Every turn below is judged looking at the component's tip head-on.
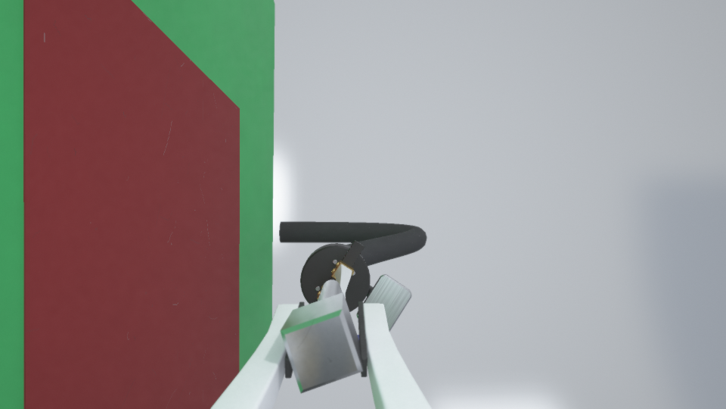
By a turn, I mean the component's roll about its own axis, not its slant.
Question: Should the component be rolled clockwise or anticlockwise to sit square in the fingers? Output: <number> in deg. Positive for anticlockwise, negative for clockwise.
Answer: 19
